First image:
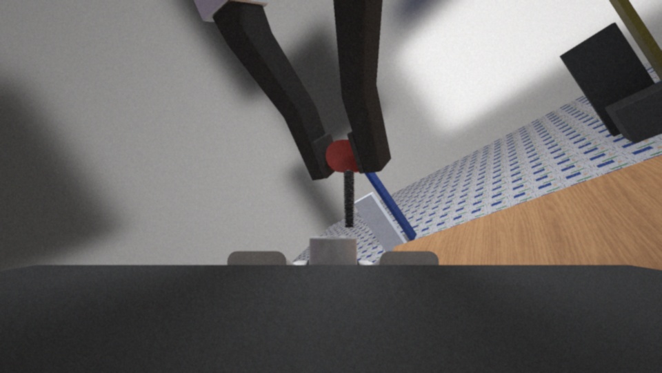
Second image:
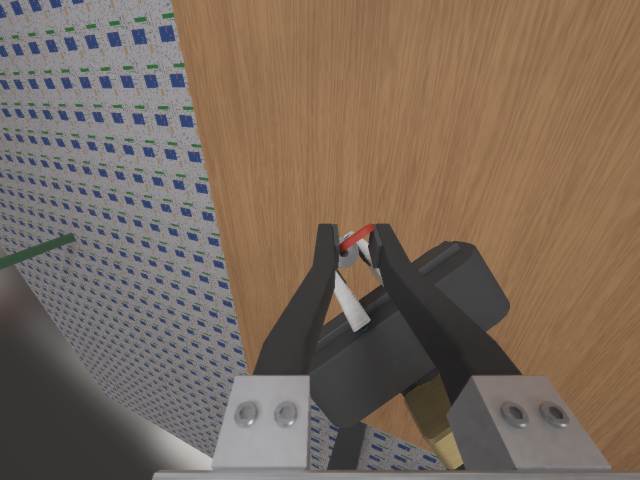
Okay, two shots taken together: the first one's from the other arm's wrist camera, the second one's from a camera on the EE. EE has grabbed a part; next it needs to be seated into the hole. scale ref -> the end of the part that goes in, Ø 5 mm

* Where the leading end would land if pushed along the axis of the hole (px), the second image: (347, 237)
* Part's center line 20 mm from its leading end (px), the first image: (349, 180)
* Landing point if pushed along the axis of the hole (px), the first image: (349, 236)
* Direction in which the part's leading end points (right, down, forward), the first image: [0.00, 0.99, -0.14]
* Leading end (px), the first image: (349, 228)
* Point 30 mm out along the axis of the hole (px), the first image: (333, 162)
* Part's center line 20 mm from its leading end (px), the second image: (351, 237)
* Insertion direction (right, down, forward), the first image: [0.00, 0.99, -0.14]
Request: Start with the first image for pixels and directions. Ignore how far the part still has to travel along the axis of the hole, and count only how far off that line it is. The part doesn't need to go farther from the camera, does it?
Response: No, it doesn't.
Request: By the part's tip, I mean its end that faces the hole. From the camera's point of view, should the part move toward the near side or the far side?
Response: Toward the near side.
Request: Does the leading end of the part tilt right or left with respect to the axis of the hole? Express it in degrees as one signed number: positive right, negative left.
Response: 0
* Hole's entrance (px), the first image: (333, 237)
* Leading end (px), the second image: (347, 237)
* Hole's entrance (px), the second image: (343, 252)
